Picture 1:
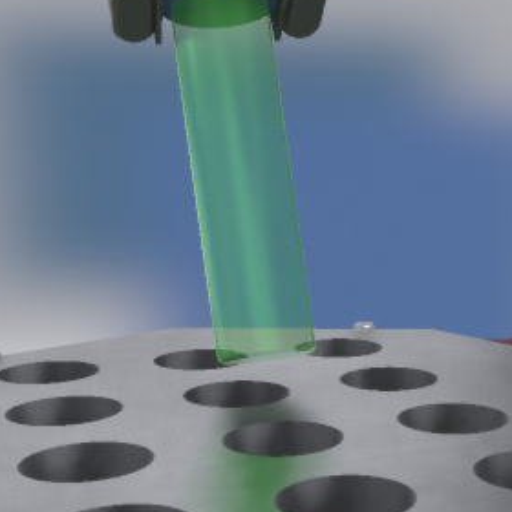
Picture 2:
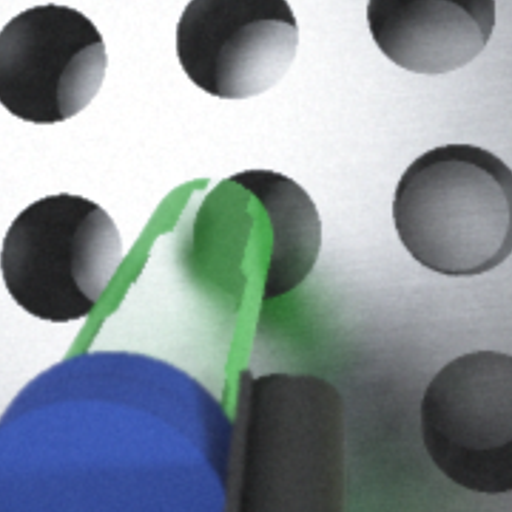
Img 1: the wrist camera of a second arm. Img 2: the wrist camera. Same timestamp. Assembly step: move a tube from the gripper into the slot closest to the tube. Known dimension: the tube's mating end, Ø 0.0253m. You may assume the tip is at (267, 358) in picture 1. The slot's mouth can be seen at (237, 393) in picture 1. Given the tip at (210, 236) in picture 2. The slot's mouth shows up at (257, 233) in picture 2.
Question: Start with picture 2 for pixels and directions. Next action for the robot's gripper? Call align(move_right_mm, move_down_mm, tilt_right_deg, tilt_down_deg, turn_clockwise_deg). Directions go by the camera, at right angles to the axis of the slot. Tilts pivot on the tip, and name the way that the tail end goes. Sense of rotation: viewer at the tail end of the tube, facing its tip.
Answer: align(8.2, -0.6, -4, -18, 0)

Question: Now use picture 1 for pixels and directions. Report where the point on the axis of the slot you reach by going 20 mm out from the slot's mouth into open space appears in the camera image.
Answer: (234, 317)

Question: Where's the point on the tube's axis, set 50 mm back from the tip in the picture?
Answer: (241, 168)

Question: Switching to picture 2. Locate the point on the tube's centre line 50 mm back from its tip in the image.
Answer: (172, 331)

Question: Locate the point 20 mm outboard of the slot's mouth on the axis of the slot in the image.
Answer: (241, 232)

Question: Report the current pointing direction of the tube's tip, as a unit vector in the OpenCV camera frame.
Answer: [0.04, -0.13, 0.99]

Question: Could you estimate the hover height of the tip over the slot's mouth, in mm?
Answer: 9 mm

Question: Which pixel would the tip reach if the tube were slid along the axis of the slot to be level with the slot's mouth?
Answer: (218, 236)

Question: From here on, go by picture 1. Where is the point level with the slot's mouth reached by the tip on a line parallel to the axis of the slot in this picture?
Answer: (268, 390)
